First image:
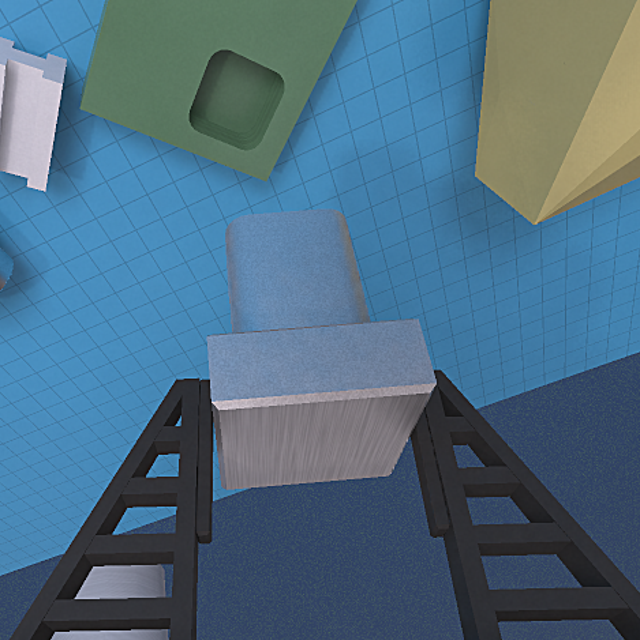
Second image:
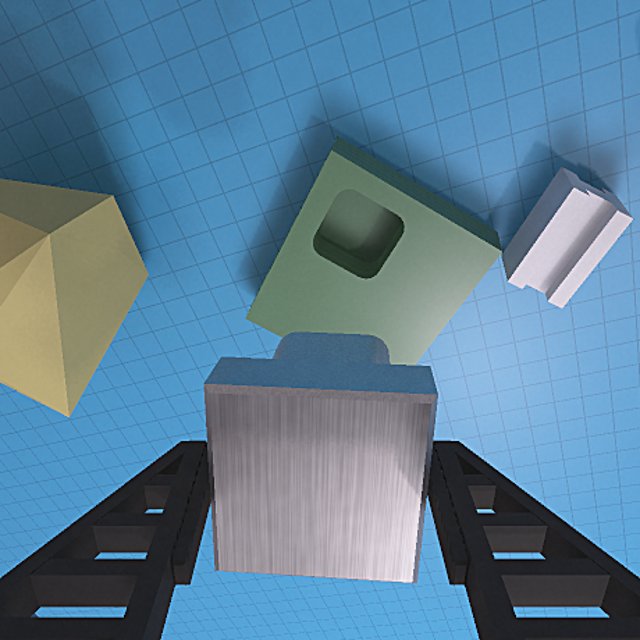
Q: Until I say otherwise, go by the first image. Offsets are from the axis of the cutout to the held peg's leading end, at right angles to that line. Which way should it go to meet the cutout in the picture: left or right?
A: Right
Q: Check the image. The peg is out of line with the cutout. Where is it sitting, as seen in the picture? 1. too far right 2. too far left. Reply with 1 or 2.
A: 2
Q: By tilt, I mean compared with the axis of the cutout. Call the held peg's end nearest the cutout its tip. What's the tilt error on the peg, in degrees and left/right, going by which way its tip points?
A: 7° right
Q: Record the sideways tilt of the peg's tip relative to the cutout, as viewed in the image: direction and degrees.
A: Right, 7°
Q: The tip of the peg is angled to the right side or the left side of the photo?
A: It is angled to the right side.
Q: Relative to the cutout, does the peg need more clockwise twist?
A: Yes.
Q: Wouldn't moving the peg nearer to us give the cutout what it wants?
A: No
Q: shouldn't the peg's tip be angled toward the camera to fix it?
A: no
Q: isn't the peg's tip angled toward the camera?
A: yes
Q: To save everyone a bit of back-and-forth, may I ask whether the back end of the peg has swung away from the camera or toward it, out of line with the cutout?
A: Away
